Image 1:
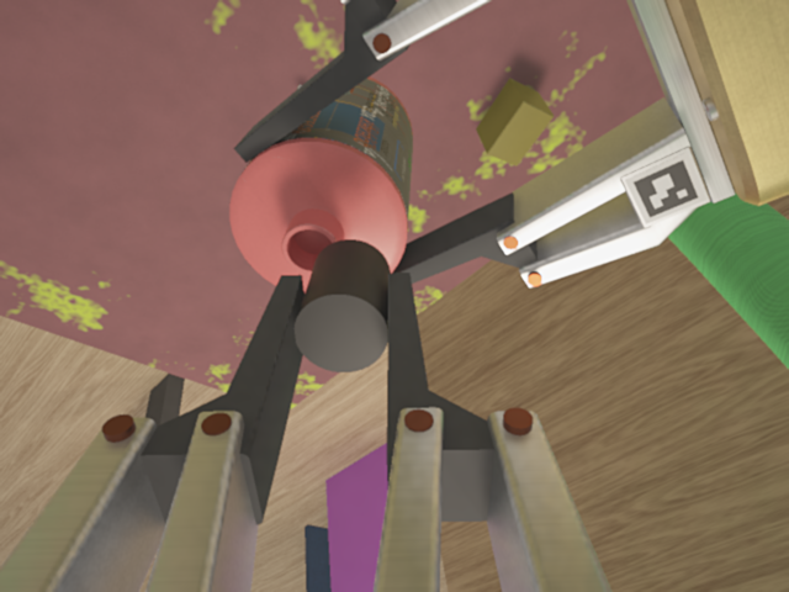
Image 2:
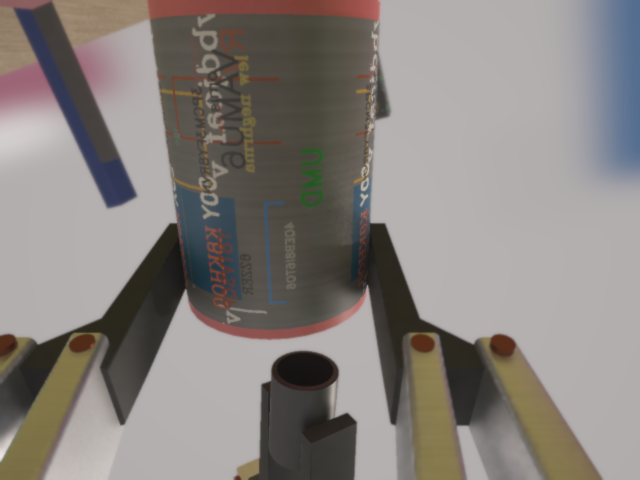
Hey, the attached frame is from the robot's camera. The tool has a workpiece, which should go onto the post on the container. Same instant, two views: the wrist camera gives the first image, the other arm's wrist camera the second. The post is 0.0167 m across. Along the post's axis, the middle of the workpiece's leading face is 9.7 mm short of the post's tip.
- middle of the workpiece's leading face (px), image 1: (352, 274)
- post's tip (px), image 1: (310, 250)
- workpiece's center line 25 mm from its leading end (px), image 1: (342, 325)
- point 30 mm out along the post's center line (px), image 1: (288, 316)
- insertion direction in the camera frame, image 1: [0.05, -0.58, 0.81]
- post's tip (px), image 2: (280, 323)
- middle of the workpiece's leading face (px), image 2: (305, 368)
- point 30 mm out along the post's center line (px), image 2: (283, 397)
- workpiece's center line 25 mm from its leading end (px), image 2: (301, 435)
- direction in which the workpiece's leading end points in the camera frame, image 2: [0.06, -0.95, -0.31]
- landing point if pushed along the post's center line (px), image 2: (304, 342)
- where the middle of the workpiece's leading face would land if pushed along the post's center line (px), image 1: (356, 255)

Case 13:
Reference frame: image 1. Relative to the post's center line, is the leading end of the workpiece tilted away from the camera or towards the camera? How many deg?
away, 6°

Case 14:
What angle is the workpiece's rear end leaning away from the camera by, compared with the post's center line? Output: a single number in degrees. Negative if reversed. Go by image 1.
-6

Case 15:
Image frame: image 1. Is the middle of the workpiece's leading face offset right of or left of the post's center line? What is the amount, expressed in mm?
right, 12.5 mm

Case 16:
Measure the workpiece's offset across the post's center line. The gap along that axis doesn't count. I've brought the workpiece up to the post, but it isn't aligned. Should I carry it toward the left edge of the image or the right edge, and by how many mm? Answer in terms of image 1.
The left edge, 12.5 mm

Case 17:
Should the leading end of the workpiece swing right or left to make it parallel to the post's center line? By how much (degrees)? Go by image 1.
0°

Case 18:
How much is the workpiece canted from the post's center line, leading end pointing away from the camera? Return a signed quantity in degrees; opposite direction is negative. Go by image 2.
5
